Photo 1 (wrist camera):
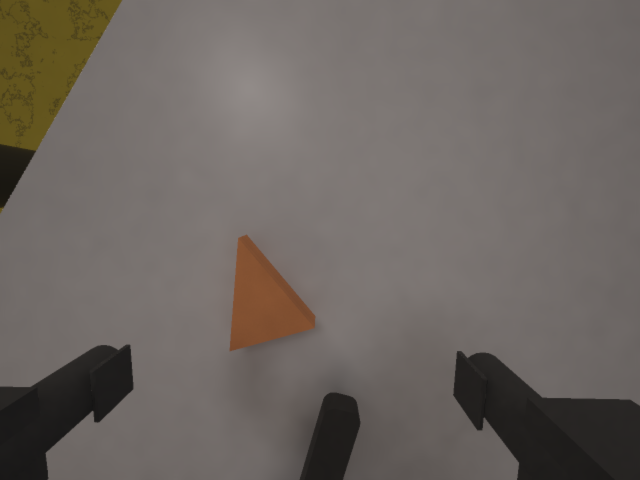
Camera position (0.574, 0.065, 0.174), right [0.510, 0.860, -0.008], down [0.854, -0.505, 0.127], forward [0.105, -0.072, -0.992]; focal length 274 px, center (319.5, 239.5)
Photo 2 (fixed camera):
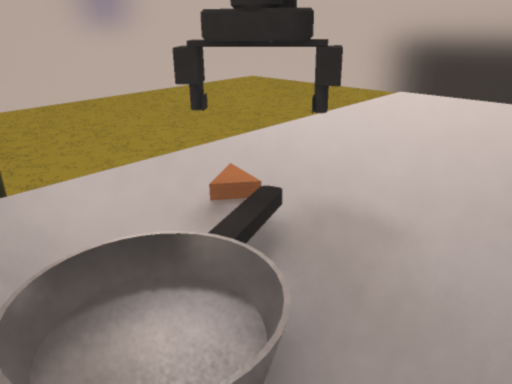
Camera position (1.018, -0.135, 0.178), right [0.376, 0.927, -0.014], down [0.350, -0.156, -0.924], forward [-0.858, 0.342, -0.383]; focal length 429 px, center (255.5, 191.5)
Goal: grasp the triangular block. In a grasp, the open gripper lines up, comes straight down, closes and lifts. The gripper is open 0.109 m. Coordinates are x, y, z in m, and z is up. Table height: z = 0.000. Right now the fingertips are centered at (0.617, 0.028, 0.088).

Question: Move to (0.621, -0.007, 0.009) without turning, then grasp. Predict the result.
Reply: It's held firmly, and lifts cleanly.

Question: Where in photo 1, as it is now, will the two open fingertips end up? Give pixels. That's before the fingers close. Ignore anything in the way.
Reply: (177, 325) and (348, 328)

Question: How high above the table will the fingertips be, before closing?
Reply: 0.009 m

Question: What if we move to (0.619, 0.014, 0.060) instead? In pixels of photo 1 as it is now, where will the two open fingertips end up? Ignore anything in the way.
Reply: (153, 347) and (398, 352)

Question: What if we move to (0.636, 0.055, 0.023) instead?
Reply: (267, 305) and (457, 309)

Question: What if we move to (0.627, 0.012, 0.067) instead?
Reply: (150, 375) and (408, 380)

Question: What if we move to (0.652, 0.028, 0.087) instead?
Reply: (191, 446) and (499, 452)

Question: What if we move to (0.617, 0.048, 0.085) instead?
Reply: (184, 335) and (504, 341)

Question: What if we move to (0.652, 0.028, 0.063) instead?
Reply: (218, 398) and (464, 403)

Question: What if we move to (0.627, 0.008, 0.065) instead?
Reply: (145, 376) and (399, 381)
